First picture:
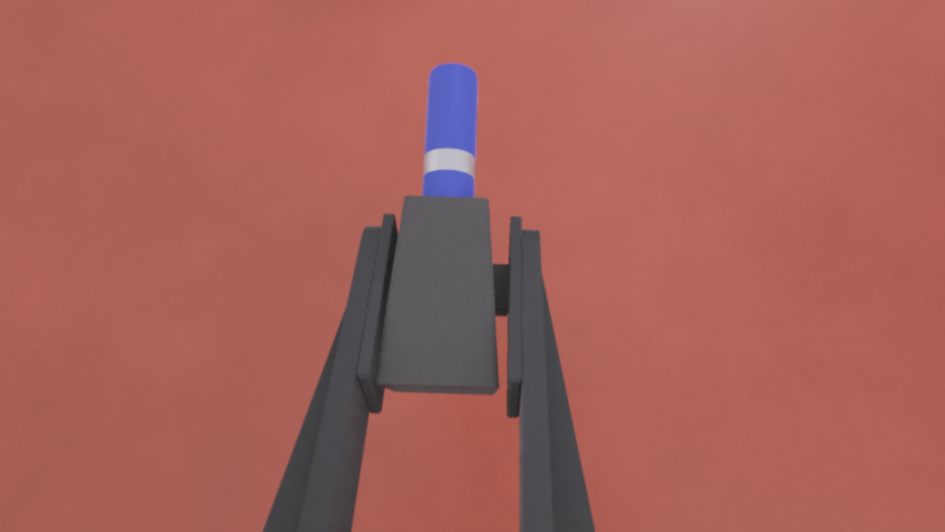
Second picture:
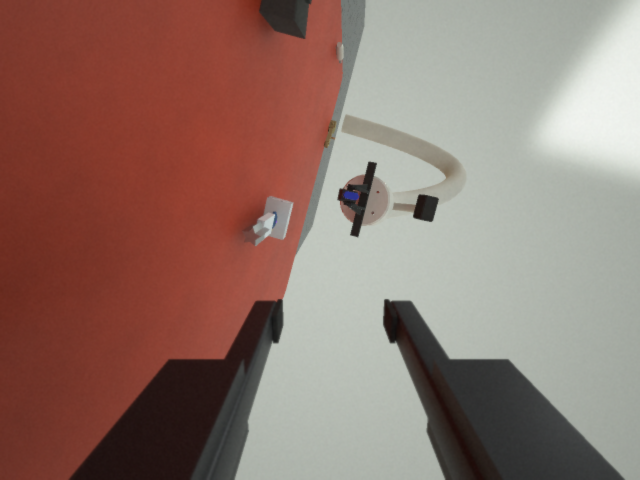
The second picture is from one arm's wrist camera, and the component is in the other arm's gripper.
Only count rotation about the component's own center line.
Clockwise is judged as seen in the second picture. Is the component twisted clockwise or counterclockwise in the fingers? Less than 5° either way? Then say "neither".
neither
